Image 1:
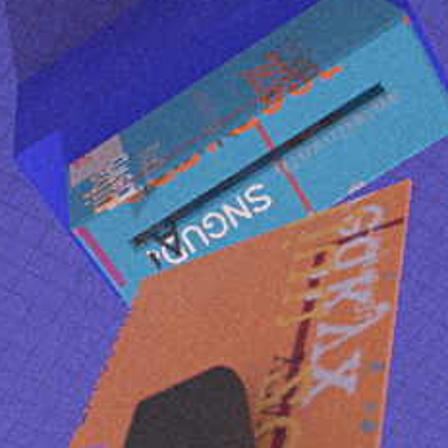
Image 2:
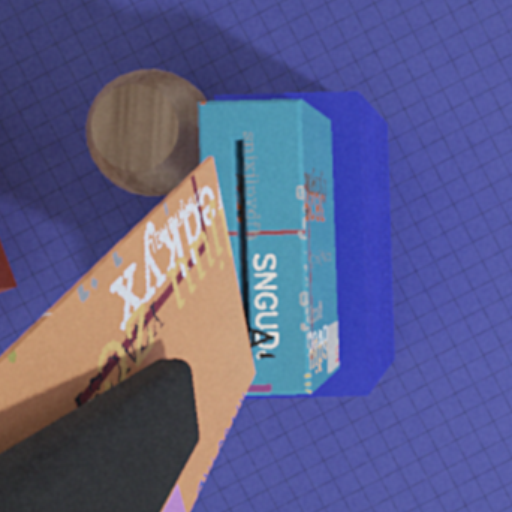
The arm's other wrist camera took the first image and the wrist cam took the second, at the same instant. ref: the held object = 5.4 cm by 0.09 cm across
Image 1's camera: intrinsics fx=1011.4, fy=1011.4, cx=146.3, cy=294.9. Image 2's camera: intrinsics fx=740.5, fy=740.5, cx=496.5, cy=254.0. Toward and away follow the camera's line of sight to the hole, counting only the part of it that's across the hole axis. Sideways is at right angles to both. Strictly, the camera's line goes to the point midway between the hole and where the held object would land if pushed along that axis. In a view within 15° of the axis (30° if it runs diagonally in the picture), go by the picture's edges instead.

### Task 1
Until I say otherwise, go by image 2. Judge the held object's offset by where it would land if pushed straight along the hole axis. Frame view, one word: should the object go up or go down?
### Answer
up
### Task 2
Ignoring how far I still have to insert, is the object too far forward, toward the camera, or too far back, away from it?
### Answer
It's too far forward.
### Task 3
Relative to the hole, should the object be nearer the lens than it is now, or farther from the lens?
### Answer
Farther
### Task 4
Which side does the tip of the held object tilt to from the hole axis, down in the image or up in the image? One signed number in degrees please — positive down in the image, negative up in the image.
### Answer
-24.2
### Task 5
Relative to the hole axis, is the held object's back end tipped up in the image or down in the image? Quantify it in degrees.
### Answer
24.2° down
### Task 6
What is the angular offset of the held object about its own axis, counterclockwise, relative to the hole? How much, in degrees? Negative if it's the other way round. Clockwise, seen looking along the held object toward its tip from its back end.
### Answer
0.0
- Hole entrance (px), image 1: (256, 167)
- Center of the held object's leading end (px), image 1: (266, 233)
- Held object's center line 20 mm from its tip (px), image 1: (245, 304)
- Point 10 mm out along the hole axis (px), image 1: (266, 185)
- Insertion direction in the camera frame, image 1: [-0.10, -0.44, 0.89]
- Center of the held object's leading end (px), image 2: (233, 272)
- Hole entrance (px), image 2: (241, 251)
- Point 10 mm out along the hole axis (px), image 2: (227, 252)
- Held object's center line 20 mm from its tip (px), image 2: (203, 318)
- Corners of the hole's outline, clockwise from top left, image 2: (233, 140), (242, 139), (250, 362), (241, 362)
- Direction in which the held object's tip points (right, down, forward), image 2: [-0.02, -0.44, 0.90]
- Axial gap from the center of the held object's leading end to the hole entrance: 18.3 mm
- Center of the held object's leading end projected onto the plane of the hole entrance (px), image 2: (259, 268)
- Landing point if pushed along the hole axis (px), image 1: (247, 196)
